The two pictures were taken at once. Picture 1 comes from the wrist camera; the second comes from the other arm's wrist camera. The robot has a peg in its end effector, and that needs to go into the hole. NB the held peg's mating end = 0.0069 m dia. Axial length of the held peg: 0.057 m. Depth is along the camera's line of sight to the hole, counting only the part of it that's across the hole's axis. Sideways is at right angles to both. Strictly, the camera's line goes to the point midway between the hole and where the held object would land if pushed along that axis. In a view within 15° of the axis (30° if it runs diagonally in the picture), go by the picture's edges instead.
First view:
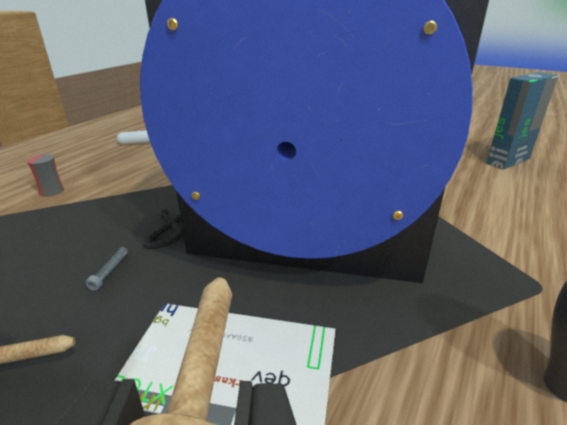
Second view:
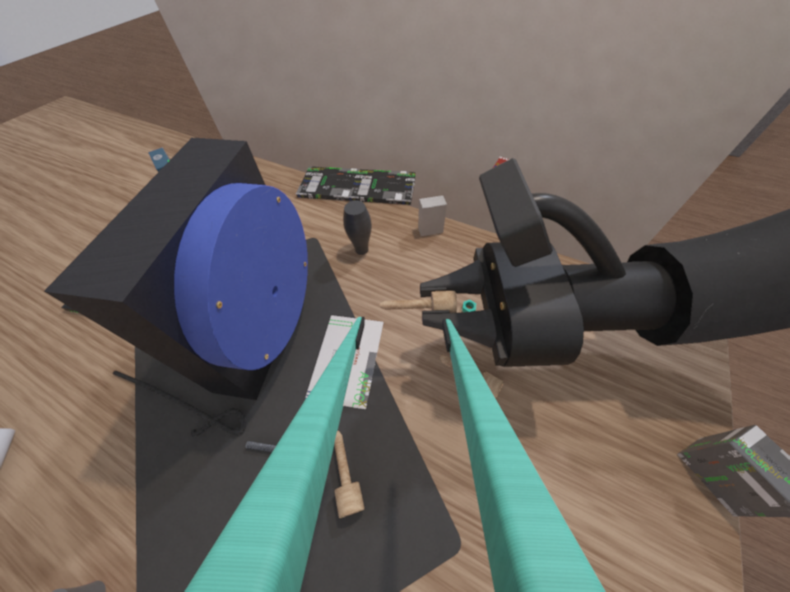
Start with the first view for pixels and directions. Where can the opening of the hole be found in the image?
[286, 151]
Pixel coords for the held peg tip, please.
[220, 282]
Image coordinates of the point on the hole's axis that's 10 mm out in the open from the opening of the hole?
[281, 160]
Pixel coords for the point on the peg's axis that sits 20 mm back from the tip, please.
[203, 347]
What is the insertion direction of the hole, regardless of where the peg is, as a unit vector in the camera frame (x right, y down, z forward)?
[0.20, -0.50, 0.84]
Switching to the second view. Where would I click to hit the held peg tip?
[379, 305]
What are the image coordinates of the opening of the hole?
[275, 291]
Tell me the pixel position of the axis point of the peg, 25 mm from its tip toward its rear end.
[413, 304]
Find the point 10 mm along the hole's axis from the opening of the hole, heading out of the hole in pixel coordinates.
[287, 292]
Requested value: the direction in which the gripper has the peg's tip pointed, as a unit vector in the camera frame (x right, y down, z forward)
[-1.00, 0.04, 0.03]
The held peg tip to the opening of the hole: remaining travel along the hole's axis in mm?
83.1 mm
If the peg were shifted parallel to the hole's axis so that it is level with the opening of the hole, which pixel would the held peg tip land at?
[276, 293]
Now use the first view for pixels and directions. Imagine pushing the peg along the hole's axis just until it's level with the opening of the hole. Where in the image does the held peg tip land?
[286, 156]
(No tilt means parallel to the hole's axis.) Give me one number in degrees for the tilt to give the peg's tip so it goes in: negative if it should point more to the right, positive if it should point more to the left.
-9°
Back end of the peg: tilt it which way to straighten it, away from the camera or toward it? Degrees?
Away from the camera, 5°
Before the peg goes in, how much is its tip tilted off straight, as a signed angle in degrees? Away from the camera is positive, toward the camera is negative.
+5°
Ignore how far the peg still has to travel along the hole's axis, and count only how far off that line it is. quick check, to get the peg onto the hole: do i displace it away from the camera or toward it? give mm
toward the camera, 2.0 mm
